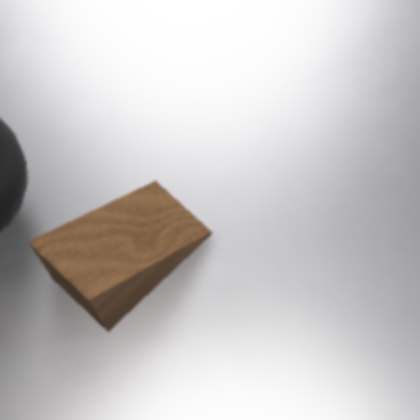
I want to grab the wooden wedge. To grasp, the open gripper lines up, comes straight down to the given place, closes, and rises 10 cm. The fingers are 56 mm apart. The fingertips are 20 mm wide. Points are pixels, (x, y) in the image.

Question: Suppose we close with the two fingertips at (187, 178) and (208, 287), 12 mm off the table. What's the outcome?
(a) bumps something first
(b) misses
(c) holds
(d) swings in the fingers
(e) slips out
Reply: e
